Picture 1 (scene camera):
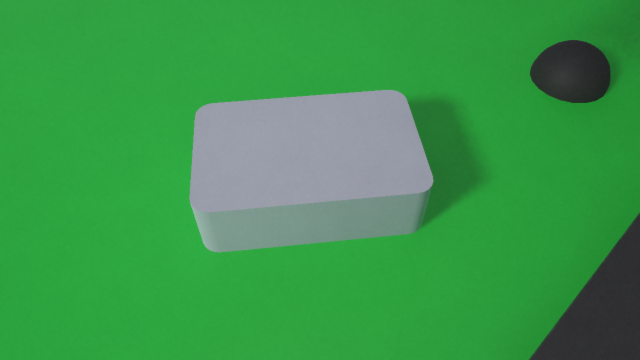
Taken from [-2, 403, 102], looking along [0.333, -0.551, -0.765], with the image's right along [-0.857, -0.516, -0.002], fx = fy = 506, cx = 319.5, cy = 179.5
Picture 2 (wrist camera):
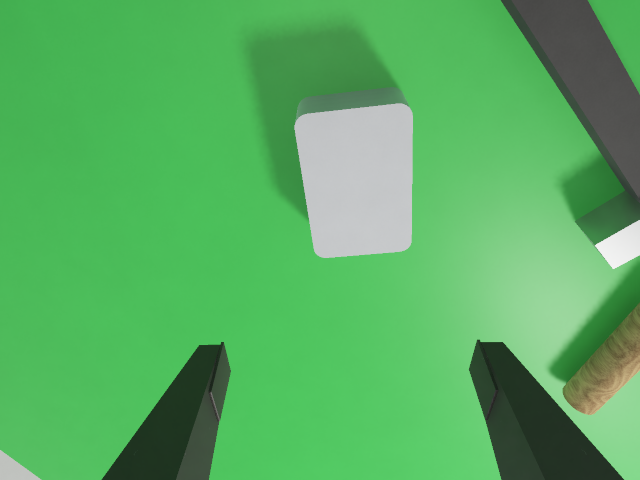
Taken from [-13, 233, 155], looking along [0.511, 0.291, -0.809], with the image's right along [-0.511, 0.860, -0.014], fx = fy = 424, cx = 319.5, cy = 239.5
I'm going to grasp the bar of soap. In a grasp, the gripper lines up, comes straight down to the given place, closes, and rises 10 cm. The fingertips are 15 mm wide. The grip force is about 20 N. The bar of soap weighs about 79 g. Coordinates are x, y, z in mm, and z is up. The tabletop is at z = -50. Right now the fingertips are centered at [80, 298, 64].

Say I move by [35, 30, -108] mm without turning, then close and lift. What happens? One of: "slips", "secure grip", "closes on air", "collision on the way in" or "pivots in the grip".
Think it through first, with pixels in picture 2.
Open fingertips: [284, 260] and [419, 258]
Their height above the table: 6 mm
Way in: clear.
Between the pads: nothing. They close 8 mm to the side of it.
Answer: closes on air

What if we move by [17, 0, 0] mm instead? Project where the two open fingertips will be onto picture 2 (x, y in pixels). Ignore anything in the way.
[208, 382] and [439, 380]

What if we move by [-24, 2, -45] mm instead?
[278, 231] and [487, 228]
